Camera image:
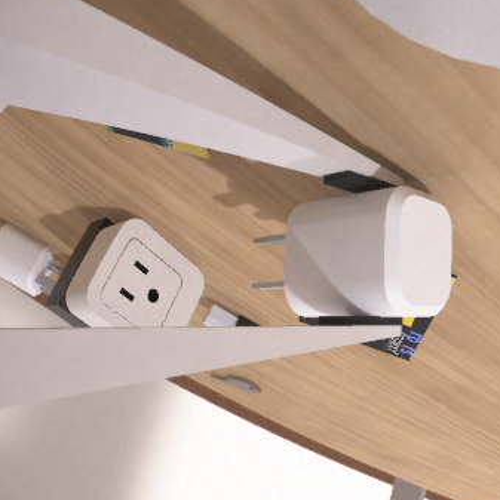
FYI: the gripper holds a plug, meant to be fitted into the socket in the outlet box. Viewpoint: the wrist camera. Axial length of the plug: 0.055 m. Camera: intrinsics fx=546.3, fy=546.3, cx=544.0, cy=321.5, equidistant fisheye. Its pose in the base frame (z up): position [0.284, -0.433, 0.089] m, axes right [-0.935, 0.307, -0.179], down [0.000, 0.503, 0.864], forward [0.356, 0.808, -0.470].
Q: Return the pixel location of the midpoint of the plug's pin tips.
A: (273, 265)
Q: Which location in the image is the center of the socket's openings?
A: (143, 288)
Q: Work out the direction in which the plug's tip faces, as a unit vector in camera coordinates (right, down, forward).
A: [-0.93, 0.00, 0.36]
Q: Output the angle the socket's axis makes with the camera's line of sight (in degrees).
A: 27
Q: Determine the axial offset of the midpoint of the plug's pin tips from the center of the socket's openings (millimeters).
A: 86.5
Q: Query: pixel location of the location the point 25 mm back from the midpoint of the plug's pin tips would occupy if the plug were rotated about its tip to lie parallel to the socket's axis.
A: (333, 259)
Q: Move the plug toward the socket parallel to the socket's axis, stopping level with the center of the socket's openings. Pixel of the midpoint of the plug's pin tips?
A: (142, 280)
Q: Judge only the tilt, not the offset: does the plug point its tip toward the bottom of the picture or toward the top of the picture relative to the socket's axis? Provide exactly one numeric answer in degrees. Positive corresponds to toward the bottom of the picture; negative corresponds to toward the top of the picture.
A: 0
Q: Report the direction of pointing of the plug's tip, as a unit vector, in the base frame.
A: [1.00, 0.00, 0.00]
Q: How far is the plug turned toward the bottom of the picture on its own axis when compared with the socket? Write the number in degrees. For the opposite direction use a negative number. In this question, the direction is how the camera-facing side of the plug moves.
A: 30
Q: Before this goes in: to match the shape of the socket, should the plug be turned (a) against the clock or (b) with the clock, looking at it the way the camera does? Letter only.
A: b
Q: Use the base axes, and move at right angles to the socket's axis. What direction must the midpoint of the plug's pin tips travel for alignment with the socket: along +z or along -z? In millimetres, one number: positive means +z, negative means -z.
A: 2.3
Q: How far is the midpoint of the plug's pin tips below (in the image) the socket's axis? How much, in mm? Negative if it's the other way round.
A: -2.9
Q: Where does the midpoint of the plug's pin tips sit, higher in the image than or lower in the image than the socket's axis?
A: higher
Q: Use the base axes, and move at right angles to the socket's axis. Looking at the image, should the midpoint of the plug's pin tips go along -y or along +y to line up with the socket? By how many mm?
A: 1.8 mm +y
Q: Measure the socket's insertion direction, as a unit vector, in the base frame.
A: [1.00, 0.00, 0.00]
